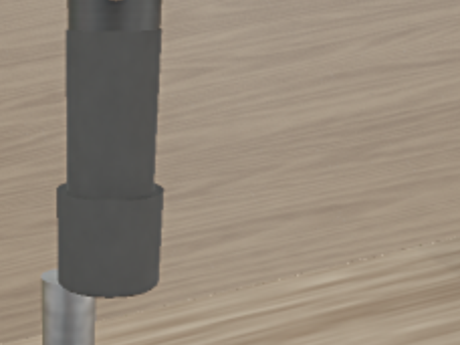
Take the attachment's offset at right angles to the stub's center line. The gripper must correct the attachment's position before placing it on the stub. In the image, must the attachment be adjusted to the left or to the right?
To the left
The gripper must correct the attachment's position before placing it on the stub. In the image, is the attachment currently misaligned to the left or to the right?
To the right
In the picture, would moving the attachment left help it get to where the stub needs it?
Yes
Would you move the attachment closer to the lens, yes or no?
No
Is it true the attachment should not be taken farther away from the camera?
No
